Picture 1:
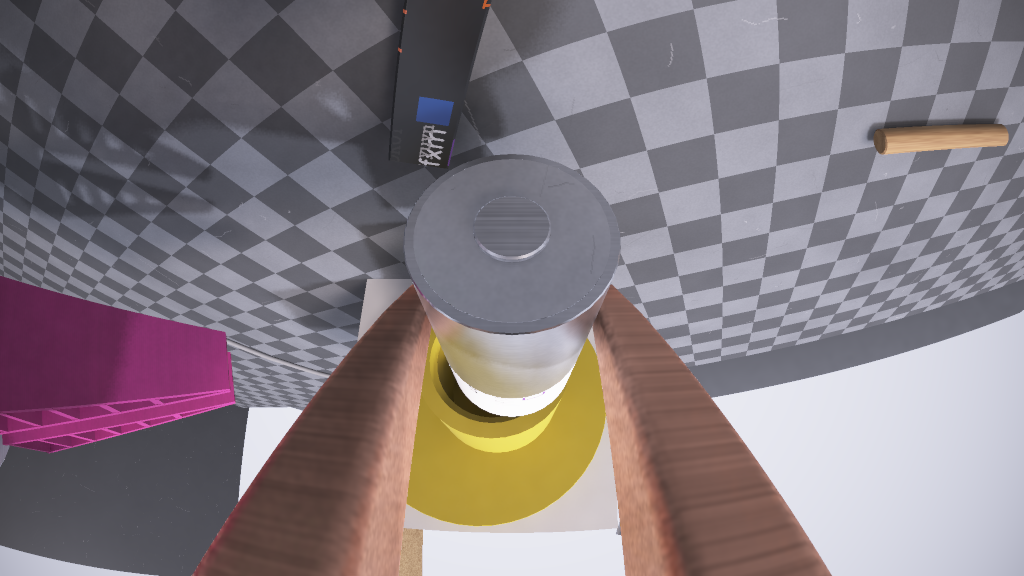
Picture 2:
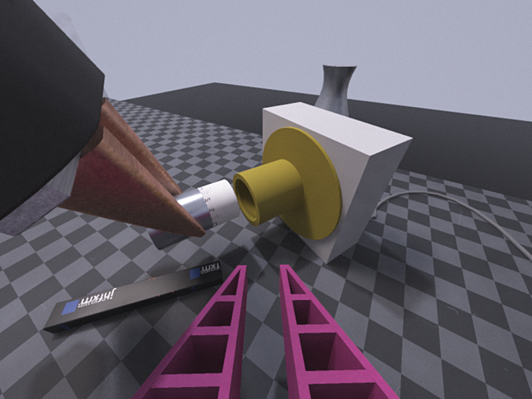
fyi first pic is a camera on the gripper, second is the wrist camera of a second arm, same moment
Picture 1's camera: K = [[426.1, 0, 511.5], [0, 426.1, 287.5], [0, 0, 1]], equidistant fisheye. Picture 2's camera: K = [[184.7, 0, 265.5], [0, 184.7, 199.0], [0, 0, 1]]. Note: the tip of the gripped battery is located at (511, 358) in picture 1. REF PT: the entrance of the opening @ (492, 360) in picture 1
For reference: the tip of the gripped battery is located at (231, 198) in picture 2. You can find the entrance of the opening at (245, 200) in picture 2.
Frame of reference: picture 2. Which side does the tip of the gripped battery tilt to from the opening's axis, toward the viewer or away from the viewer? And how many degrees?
0°
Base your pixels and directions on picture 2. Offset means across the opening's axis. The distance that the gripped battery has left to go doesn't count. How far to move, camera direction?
2.8 mm toward the camera.
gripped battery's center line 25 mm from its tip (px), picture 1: (511, 323)
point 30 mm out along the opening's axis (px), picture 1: (486, 321)
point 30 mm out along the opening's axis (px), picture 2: (210, 214)
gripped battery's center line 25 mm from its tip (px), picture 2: (201, 209)
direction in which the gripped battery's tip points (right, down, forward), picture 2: [0.84, -0.35, 0.42]
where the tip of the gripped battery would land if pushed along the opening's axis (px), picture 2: (241, 194)
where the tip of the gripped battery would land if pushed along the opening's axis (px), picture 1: (511, 368)
